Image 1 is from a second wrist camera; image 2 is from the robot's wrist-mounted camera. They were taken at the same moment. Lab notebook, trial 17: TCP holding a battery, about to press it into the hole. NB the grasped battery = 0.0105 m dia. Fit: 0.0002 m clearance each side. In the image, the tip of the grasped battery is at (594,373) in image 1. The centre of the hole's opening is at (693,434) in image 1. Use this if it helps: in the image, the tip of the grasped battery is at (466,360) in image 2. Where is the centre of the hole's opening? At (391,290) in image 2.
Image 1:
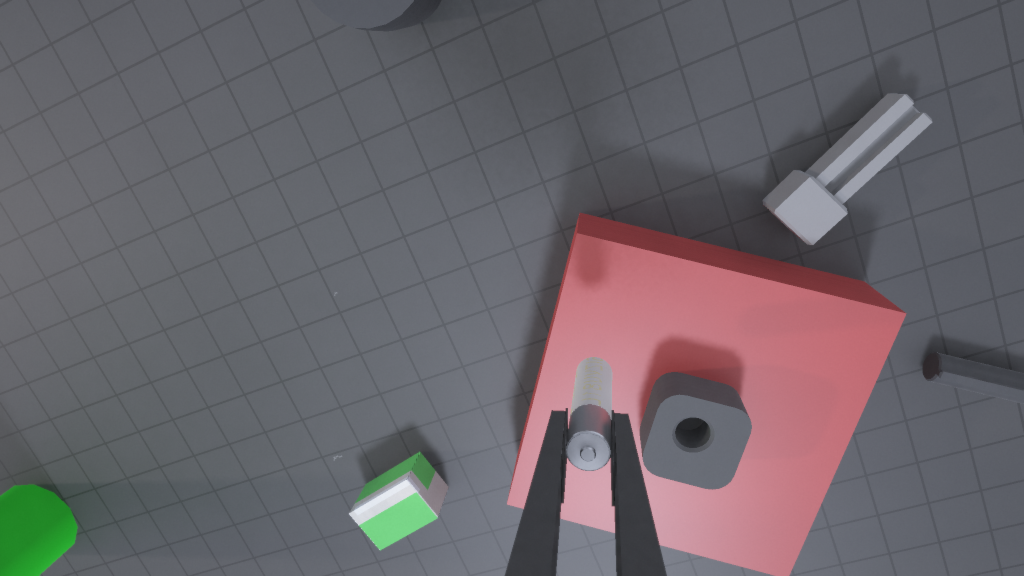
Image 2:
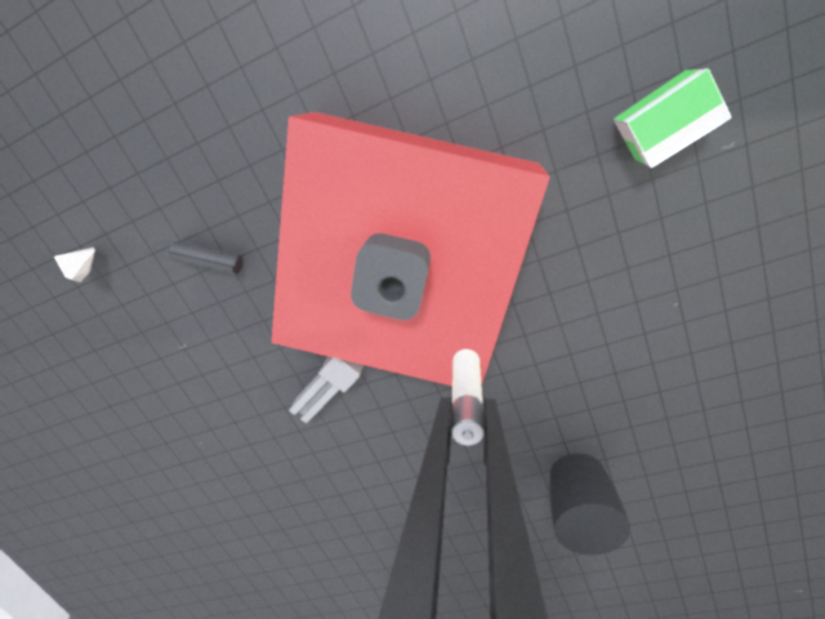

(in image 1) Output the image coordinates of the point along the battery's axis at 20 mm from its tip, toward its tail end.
(591,404)
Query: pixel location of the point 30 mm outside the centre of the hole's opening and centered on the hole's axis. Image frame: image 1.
(708,491)
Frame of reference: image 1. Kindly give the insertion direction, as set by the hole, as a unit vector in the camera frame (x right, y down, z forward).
[0.12, -0.30, 0.95]
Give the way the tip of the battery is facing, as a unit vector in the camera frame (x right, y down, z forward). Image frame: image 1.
[0.15, -0.29, 0.95]
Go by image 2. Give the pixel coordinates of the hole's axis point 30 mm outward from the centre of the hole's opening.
(377,323)
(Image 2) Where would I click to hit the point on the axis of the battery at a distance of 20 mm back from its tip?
(466,389)
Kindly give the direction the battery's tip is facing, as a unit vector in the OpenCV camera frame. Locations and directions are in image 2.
[0.09, -0.44, 0.89]
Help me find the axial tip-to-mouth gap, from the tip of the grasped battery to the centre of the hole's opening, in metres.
0.0116
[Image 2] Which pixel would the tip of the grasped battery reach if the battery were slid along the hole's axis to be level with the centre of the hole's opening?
(466,346)
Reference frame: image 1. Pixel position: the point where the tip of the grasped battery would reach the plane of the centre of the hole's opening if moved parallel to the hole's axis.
(594,357)
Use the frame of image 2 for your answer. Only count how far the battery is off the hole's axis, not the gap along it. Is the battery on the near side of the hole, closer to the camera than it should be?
No
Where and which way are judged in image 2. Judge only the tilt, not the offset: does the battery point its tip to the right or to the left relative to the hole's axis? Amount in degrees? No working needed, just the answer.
1.7° left
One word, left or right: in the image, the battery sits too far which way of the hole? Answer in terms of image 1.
left
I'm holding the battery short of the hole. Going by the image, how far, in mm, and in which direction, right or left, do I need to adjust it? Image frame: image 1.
26.6 mm, right
